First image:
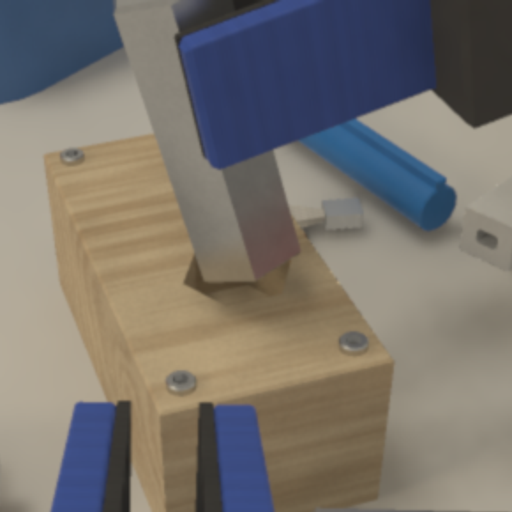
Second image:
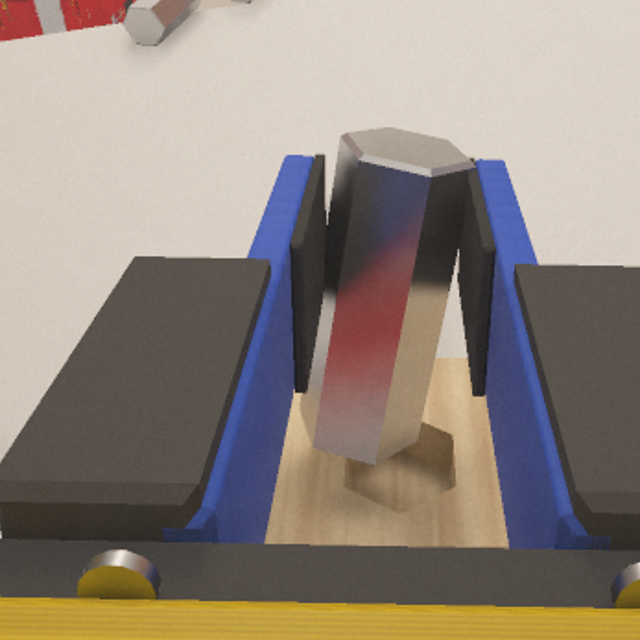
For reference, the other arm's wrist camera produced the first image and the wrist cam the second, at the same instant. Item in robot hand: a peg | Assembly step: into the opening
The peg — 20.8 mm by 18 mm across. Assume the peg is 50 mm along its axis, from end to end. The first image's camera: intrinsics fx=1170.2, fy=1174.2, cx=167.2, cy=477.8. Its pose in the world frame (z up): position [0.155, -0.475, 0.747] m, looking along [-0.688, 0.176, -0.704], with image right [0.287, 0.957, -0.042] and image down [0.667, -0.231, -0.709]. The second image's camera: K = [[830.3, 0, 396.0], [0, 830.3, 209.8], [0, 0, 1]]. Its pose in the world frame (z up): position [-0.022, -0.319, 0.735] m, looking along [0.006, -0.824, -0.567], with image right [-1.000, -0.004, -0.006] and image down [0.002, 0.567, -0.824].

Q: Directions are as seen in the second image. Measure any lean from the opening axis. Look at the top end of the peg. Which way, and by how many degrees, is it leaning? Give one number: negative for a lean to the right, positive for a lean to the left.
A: -10°

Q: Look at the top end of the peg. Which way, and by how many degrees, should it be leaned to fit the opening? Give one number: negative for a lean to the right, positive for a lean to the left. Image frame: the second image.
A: +10°

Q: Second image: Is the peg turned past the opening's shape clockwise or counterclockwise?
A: counterclockwise

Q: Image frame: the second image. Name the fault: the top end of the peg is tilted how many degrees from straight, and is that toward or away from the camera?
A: 13 degrees away from the camera

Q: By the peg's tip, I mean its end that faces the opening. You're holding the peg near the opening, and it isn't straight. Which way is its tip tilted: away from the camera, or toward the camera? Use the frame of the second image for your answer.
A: toward

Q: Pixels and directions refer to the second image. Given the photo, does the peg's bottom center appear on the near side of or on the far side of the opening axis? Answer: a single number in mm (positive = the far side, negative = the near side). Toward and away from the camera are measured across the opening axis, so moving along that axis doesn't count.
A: 0.3

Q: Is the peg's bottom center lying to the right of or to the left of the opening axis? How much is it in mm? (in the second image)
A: Left, 7.3 mm

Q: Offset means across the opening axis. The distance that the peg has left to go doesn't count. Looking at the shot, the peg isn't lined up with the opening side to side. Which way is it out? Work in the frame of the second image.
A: Left

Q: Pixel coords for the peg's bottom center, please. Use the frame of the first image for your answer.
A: [250, 256]

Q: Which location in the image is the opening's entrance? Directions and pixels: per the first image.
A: [237, 272]

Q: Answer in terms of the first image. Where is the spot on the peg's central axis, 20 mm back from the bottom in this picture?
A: [220, 156]

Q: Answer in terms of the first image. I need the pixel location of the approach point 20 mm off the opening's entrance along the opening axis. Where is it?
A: [237, 179]

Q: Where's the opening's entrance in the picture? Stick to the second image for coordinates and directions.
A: [400, 459]

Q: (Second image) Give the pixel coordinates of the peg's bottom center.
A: [357, 428]

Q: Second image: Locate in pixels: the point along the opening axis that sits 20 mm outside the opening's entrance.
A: [399, 378]

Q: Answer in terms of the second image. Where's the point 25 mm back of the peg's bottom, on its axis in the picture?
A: [380, 298]

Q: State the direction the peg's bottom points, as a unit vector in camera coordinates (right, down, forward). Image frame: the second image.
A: [-0.17, 0.92, 0.36]

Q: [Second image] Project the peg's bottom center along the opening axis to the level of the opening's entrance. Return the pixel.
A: [358, 460]

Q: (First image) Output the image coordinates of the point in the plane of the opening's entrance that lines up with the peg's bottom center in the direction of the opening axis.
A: [250, 293]
